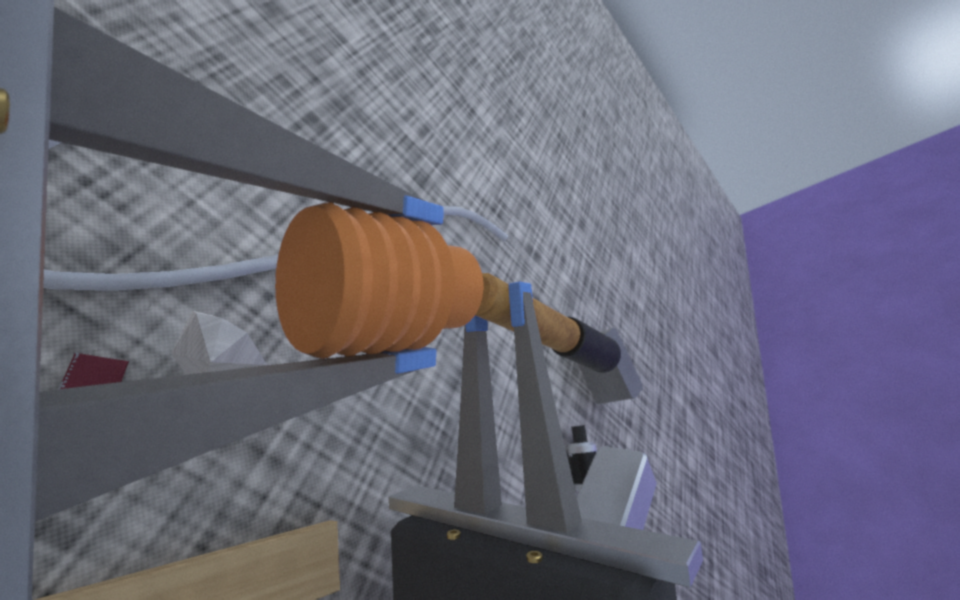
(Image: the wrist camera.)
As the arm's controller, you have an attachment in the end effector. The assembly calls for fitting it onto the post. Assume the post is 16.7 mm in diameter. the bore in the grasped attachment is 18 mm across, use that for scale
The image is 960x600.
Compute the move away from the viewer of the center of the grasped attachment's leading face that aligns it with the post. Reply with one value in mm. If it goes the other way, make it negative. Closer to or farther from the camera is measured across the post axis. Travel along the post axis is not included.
8.8
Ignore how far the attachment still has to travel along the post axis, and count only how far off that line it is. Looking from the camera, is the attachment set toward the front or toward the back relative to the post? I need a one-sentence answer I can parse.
It is set toward the front.
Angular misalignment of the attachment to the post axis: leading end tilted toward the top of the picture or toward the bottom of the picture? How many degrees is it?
16 deg up
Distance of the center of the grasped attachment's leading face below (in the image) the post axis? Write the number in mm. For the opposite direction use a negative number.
2.2
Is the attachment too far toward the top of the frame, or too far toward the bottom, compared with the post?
Too far toward the bottom
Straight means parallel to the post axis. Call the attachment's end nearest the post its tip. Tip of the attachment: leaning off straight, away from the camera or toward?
Away
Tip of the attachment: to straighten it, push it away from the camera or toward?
Toward
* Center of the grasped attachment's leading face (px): (453, 287)
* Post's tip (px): (476, 291)
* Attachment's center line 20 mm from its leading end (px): (404, 284)
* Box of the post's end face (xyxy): [464, 275, 490, 307]
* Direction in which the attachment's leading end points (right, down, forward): [0.67, 0.02, 0.74]
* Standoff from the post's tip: 19.2 mm
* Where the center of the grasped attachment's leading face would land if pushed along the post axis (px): (489, 304)
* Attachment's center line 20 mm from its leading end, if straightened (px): (407, 265)
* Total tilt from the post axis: 17 deg
